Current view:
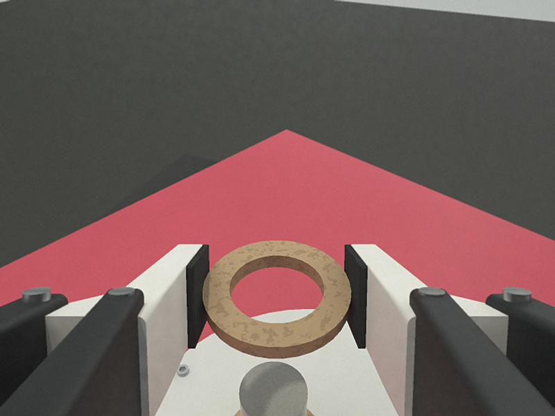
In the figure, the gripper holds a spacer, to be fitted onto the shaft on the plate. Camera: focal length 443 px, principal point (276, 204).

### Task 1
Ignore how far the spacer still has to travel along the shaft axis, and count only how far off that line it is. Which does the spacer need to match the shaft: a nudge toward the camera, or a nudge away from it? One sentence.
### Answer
It needs a nudge toward the camera.

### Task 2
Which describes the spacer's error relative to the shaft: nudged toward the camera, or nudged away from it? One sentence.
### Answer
It's nudged away from the camera.

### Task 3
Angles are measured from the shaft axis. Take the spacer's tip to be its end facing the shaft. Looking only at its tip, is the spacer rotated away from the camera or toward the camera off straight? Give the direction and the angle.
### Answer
Toward the camera, 2°

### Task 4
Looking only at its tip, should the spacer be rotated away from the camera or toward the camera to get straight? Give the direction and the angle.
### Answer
Away from the camera, 2°
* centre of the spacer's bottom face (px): (276, 298)
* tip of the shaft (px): (273, 391)
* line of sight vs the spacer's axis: 44°
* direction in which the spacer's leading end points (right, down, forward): [0.00, 0.83, 0.56]
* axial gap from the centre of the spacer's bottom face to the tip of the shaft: 43 mm
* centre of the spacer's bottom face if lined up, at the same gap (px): (272, 303)
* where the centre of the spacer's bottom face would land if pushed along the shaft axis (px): (276, 385)
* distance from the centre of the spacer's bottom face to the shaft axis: 2 mm
